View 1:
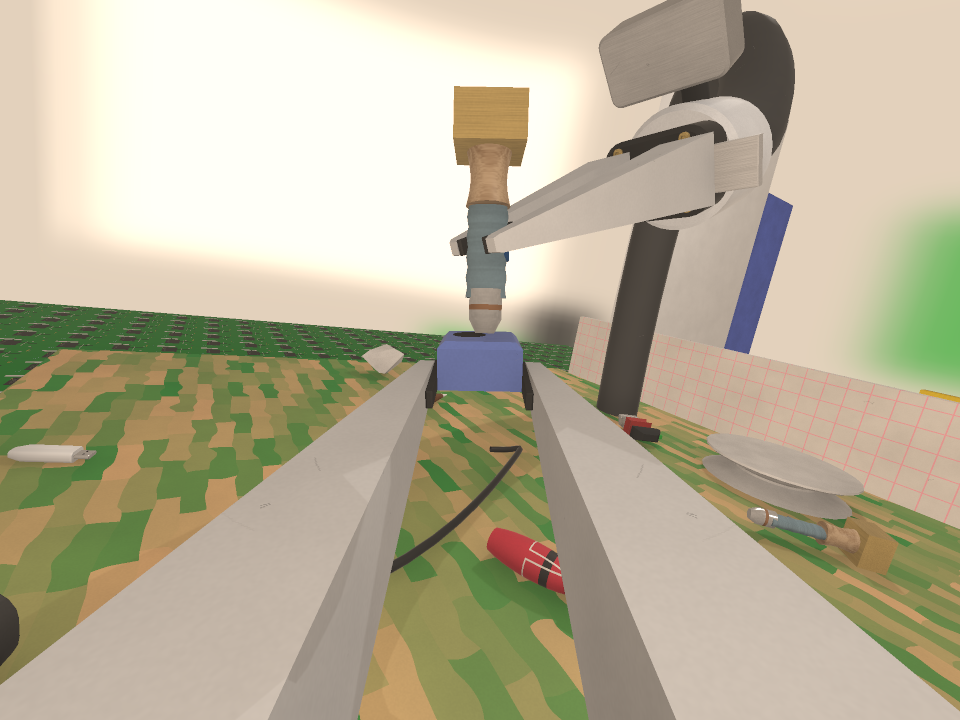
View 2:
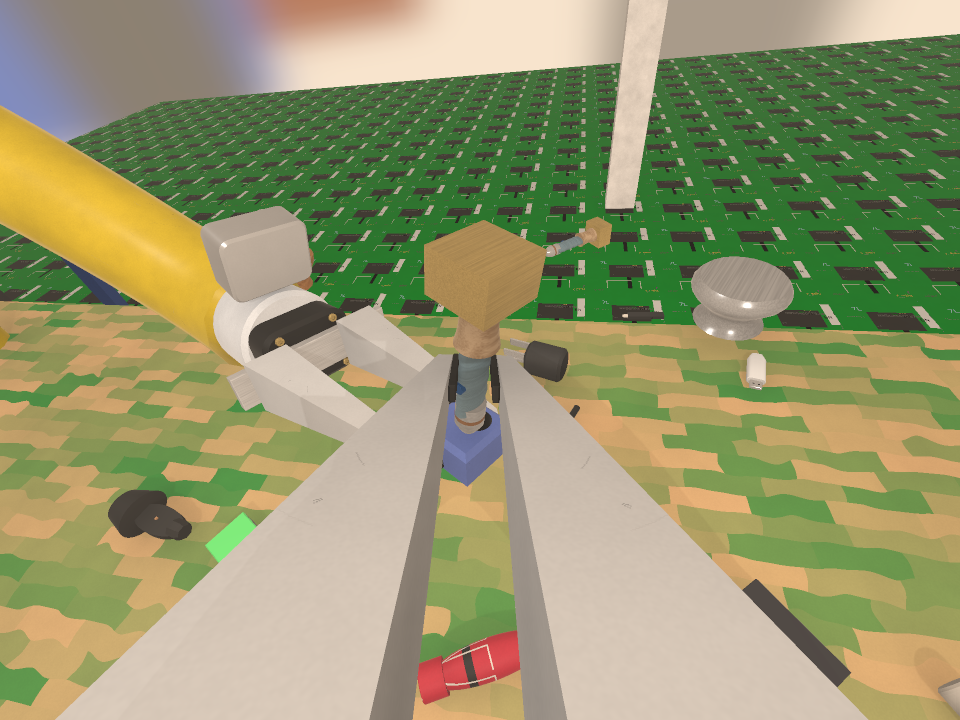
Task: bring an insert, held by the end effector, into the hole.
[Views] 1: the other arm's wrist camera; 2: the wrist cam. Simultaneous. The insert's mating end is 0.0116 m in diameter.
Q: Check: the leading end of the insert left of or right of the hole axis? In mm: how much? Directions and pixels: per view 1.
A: 5 mm right
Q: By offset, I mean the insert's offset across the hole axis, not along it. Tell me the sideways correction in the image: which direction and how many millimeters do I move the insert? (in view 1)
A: Left, 5 mm
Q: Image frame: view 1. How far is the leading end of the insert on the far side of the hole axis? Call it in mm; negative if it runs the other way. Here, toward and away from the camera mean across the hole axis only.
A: 0
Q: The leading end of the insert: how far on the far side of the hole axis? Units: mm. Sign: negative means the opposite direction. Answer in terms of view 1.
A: 0
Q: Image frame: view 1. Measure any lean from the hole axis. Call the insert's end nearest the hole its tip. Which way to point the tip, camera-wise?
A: Away from the camera.
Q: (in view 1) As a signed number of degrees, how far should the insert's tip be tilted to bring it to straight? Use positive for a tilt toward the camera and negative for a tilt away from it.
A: -8°
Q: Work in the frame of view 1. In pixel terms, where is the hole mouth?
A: [469, 334]
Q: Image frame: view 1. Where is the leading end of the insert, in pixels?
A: [484, 332]
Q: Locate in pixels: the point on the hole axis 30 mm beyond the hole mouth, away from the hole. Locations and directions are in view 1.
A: [470, 247]
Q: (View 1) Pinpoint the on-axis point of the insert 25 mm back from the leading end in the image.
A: [486, 262]
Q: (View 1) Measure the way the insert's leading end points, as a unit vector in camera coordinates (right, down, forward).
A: [-0.02, 1.00, 0.08]
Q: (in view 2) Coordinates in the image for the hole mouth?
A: [477, 420]
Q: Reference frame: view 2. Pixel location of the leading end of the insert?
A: [468, 426]
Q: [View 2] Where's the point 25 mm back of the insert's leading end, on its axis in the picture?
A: [472, 383]
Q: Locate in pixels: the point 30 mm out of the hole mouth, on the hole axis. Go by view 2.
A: [475, 361]
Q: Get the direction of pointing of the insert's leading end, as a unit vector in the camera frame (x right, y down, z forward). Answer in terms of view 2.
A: [-0.07, 0.73, 0.68]
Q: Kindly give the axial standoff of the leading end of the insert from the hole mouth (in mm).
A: 1
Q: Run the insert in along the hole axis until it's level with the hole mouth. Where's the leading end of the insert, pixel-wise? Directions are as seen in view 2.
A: [468, 427]
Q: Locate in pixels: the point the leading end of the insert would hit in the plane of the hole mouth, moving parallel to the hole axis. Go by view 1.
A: [484, 334]
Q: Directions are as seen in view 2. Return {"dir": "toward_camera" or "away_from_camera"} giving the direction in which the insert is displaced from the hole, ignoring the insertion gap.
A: {"dir": "toward_camera"}
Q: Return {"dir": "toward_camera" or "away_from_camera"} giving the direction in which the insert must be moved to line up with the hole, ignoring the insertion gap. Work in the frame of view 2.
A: {"dir": "away_from_camera"}
